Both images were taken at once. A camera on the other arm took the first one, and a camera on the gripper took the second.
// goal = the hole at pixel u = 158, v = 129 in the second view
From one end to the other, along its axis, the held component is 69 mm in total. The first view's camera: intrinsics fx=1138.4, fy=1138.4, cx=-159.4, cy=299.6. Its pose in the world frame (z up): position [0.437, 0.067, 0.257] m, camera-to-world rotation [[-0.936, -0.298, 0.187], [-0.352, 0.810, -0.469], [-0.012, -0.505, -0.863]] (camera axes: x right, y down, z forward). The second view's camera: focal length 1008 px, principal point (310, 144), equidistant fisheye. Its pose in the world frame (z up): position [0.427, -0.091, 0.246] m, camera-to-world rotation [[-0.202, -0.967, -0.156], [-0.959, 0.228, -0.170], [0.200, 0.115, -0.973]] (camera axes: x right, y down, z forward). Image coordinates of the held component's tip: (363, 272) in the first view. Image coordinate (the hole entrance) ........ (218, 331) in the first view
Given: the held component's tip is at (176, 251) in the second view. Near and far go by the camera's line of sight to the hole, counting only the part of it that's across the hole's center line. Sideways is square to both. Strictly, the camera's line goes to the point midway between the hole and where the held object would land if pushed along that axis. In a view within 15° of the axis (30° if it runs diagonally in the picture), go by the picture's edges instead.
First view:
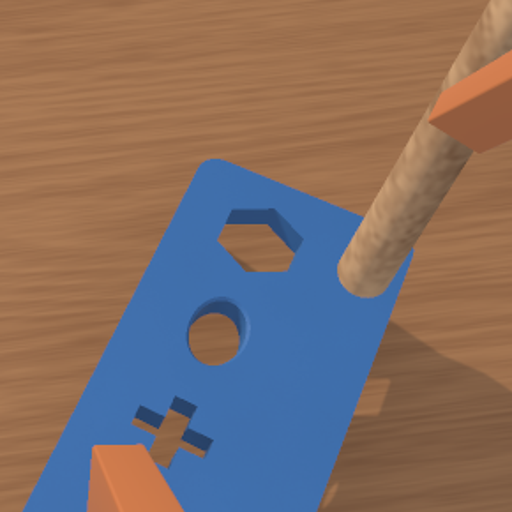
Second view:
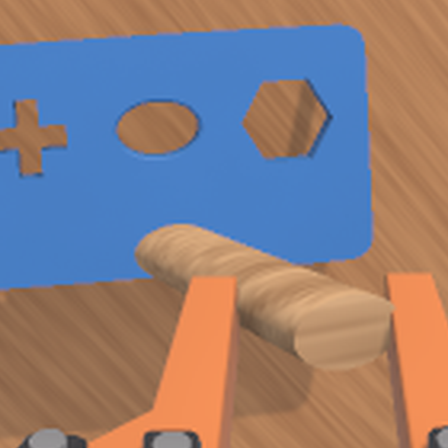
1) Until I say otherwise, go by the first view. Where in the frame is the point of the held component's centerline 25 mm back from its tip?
(418, 182)
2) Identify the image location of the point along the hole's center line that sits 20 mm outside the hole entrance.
(241, 291)
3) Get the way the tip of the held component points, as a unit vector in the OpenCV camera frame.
[-0.12, 0.71, 0.69]
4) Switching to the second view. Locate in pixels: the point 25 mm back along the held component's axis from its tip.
(225, 274)
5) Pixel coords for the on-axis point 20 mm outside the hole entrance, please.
(163, 138)
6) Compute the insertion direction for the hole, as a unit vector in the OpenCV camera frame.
[-0.20, -0.12, 0.97]
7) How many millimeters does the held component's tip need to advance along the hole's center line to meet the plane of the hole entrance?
45 mm
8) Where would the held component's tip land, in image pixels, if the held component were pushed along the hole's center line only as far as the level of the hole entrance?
(163, 211)
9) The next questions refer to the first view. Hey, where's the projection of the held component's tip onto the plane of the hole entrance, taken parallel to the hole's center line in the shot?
(295, 366)
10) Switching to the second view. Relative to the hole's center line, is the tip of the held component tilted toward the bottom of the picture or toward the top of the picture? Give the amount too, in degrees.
Down, 2°
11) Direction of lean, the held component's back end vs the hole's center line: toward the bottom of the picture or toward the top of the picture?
Up
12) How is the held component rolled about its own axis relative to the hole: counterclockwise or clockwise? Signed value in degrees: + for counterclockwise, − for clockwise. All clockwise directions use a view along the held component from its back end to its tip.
-2
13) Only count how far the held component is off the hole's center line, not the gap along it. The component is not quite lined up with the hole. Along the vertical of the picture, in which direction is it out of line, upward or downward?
Downward
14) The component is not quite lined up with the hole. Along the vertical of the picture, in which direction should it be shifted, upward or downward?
Upward
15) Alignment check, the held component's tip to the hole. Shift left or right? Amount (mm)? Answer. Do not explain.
Left, 1 mm
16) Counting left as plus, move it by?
1 mm
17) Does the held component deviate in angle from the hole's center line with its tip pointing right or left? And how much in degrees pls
Left, 17°
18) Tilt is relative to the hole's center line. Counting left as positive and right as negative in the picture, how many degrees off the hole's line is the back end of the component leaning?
-17°
